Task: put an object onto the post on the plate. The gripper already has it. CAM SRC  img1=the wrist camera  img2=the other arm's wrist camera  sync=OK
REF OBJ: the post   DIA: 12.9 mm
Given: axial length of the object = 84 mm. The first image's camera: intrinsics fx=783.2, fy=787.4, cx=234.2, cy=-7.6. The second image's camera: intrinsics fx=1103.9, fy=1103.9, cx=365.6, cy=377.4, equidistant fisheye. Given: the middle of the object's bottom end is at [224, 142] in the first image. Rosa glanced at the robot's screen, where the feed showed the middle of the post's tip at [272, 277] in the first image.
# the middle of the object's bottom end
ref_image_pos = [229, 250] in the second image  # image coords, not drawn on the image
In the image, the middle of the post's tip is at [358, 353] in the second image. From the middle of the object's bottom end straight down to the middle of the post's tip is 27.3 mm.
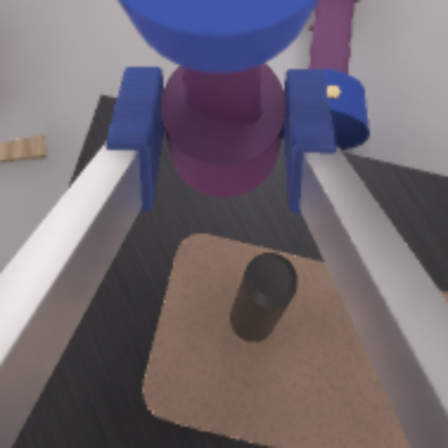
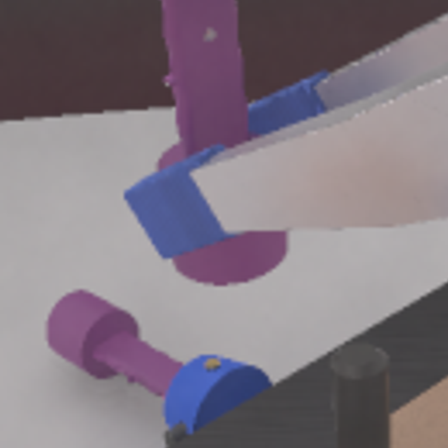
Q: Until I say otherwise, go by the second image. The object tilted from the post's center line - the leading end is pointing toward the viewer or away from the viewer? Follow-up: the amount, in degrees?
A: away, 6°
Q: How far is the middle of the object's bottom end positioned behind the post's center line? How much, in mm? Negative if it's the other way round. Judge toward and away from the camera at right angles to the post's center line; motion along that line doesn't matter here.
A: 3
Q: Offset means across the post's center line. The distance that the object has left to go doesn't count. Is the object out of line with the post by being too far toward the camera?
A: No
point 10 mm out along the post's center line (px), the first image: [277, 266]
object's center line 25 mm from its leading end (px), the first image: [223, 98]
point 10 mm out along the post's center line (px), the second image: [356, 315]
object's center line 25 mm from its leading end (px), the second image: [216, 147]
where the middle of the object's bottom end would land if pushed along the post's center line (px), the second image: [243, 357]
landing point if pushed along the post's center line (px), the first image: [216, 186]
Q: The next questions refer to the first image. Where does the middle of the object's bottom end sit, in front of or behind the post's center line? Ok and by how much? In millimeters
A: behind, 17 mm
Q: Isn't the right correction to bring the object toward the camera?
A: Yes
